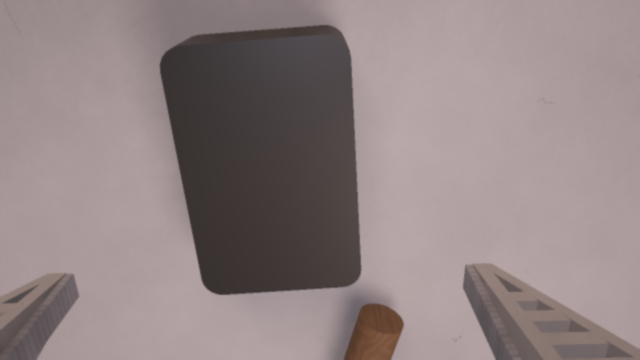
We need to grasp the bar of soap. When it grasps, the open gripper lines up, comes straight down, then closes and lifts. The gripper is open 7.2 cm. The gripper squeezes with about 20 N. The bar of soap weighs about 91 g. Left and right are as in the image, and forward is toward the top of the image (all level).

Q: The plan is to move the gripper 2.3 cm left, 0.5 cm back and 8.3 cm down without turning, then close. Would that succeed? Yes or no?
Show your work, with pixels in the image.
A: Open fingertips: (121, 156) and (330, 151)
Their height above the table: 0.6 cm
Way in: a finger hits the bar of soap at (333, 177).
Answer: No

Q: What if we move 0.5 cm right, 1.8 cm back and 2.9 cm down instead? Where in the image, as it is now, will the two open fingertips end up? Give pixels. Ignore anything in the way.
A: (159, 278) and (442, 272)

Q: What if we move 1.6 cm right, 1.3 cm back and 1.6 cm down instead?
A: (190, 292) and (508, 285)

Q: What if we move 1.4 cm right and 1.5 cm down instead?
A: (174, 242) and (510, 235)
